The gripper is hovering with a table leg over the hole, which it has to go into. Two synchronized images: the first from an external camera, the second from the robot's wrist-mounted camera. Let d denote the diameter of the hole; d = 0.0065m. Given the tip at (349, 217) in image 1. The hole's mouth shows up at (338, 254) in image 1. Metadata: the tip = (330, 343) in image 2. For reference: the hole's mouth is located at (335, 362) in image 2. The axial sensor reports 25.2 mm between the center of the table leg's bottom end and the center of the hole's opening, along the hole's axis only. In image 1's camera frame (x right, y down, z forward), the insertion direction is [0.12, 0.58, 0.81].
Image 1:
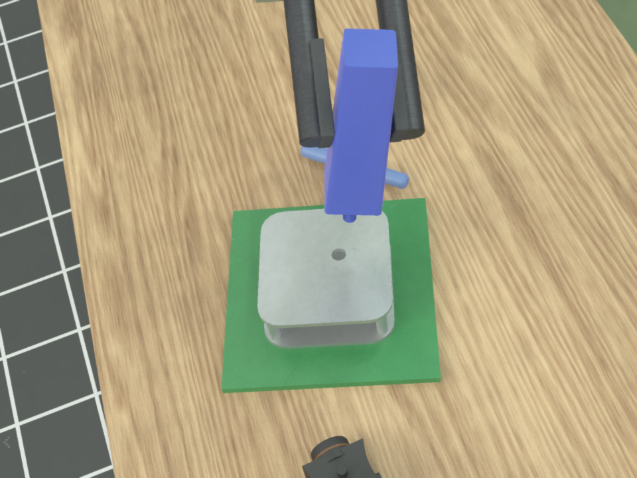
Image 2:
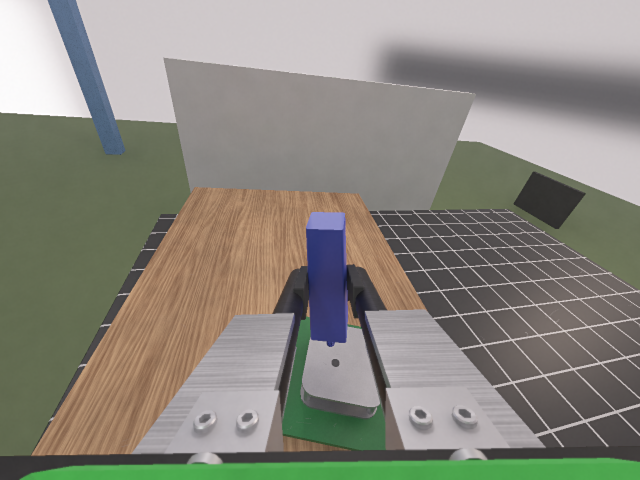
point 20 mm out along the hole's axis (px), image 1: (334, 228)
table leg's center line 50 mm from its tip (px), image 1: (358, 141)
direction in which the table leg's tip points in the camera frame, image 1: [-0.04, 0.56, 0.83]
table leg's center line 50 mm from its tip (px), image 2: (328, 291)
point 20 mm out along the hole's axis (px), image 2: (339, 348)
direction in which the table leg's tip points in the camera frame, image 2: [0.04, 0.84, 0.54]
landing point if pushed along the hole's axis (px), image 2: (326, 362)
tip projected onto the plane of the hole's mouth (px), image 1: (354, 251)

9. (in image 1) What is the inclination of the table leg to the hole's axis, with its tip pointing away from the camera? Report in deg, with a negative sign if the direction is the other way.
3

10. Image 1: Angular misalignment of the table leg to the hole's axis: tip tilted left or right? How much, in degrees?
left, 9°

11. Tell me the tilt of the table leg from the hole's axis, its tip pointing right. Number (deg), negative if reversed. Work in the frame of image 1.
-9

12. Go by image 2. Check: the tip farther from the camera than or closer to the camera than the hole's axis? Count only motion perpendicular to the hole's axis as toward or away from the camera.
closer

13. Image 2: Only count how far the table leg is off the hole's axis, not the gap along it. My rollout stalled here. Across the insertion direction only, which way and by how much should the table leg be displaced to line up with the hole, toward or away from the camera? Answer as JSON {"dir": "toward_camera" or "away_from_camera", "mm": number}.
{"dir": "away_from_camera", "mm": 1.9}

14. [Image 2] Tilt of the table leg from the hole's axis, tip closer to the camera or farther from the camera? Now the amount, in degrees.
closer, 1°
